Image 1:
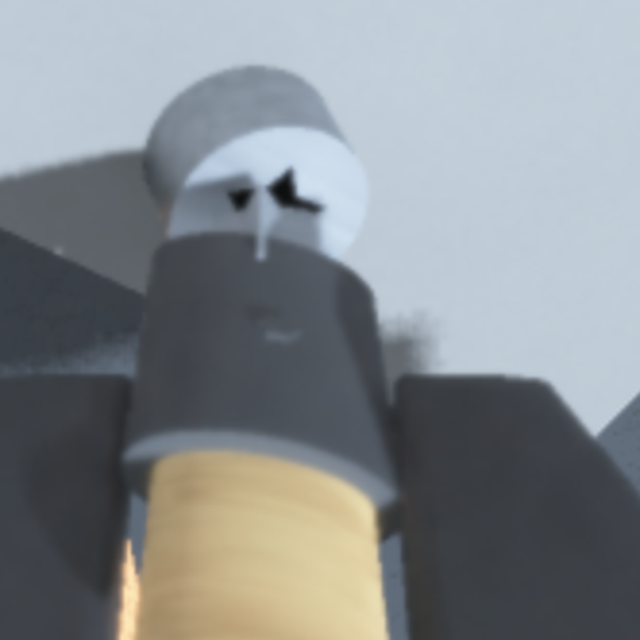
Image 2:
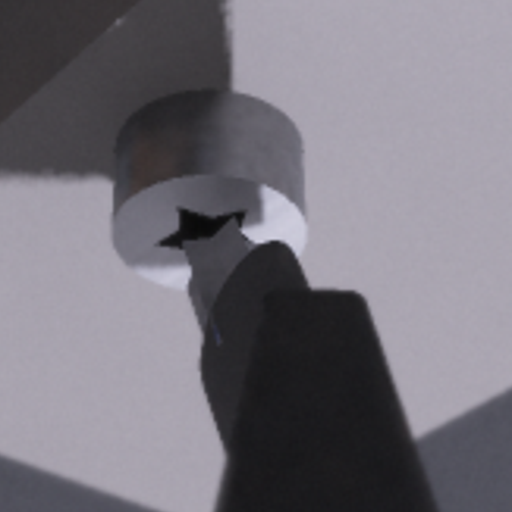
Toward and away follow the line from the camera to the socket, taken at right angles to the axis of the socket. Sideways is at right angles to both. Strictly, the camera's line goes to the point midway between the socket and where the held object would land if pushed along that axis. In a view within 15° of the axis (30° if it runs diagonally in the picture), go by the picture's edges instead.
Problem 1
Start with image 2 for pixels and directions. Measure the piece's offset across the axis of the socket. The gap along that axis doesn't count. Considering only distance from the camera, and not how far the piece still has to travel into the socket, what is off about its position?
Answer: It is too close to the camera
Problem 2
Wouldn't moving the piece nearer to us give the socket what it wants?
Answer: No
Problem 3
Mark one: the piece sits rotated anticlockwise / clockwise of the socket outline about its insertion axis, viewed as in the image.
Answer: anticlockwise
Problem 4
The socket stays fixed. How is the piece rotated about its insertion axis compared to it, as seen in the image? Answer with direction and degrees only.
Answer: counterclockwise 24 degrees
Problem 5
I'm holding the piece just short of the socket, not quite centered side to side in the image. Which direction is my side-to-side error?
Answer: Rightward.
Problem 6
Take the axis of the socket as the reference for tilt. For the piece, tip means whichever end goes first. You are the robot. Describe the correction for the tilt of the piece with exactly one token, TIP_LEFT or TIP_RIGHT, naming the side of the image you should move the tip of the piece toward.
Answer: TIP_RIGHT
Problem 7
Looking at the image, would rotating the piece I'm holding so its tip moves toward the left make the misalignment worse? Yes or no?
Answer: Yes
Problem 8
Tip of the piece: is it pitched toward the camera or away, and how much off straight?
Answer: Away, 16°
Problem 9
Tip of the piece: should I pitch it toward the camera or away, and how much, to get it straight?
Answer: Toward, 16°
